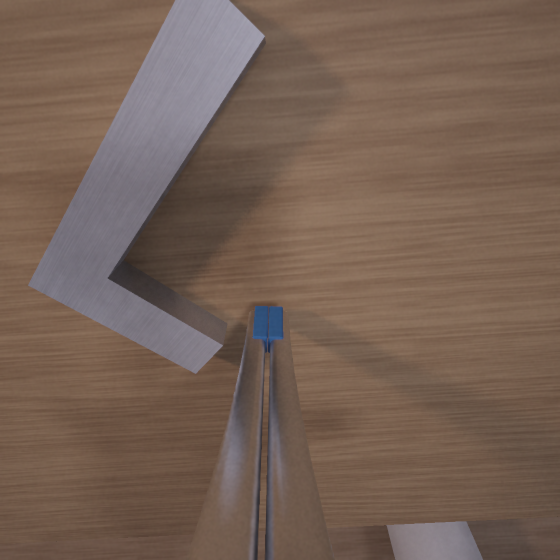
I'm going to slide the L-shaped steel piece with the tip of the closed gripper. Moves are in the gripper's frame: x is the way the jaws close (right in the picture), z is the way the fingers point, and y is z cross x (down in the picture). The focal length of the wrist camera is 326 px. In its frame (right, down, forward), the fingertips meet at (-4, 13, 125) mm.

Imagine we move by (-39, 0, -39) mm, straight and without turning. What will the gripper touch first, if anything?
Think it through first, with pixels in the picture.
Path of the gripper's tip: (268, 313) to (128, 405)
Height above the table: 6 mm to 44 mm
Nothing is in the way.
Answer: Nothing

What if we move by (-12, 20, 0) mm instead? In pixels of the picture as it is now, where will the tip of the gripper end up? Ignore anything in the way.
(238, 347)
